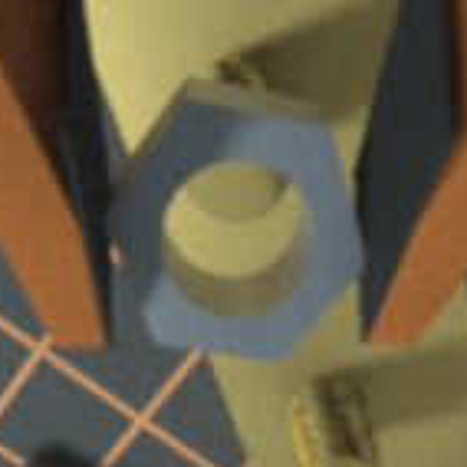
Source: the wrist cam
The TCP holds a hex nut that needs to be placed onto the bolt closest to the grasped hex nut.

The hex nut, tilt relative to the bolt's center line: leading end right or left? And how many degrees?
left, 2.6°
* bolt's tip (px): (235, 166)
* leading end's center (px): (232, 207)
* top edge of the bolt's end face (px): (235, 108)
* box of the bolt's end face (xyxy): [183, 108, 287, 220]
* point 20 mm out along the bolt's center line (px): (236, 210)
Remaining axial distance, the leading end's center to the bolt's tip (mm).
Hard to tell from nearly end-on: roughly 15 to 30 mm. A side view would settle it.
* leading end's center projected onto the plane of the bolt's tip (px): (231, 158)
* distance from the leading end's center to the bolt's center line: 1.2 mm
